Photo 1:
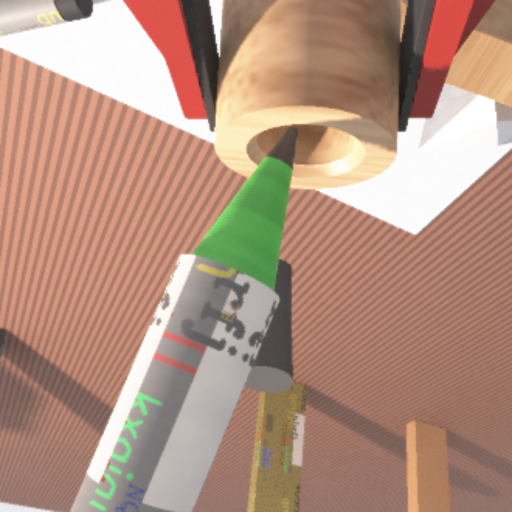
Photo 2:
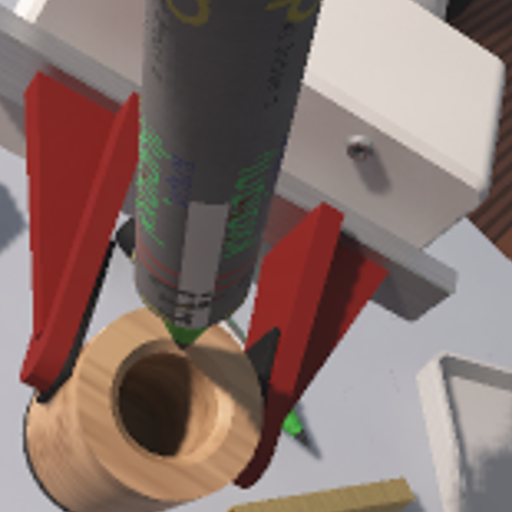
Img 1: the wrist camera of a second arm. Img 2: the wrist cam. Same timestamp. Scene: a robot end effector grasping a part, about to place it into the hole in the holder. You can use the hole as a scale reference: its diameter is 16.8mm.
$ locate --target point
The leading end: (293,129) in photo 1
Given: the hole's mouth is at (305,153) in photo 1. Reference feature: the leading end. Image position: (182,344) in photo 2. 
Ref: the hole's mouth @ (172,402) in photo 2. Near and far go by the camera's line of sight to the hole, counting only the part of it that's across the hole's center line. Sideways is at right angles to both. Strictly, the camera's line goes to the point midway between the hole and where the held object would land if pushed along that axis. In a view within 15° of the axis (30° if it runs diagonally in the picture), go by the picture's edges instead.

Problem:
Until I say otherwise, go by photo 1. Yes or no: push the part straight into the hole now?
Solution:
No. Tilt the part's rear end 19.6° right, pivoting on its leading end. Shift the part 0.0021 m right and 0.0091 m away from the camera. Then push it straight in.

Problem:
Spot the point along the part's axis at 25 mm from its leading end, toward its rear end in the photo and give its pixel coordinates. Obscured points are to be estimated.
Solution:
(231,275)

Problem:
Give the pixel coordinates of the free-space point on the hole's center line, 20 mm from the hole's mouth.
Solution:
(300,268)

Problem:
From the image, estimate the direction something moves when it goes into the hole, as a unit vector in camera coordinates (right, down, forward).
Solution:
[0.04, -1.00, 0.08]

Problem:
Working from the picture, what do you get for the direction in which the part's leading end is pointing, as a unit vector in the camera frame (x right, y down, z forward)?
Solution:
[0.38, -0.92, 0.08]

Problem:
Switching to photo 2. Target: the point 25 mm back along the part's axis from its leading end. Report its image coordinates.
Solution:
(192,275)

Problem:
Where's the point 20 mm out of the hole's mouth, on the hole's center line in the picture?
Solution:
(223,373)

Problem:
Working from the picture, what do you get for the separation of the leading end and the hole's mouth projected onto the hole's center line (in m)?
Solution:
0.0004

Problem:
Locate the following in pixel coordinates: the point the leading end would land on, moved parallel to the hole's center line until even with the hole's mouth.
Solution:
(181,345)

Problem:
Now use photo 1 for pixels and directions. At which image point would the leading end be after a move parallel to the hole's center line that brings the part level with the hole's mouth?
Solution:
(293,126)

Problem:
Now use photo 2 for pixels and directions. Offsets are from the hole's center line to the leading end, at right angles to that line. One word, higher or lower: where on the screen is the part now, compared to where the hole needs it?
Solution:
higher

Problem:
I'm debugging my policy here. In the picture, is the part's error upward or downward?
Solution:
Upward

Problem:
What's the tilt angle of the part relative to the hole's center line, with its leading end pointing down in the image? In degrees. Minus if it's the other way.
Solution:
16.2

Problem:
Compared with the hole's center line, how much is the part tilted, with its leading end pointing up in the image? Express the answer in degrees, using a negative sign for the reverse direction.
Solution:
-16.2
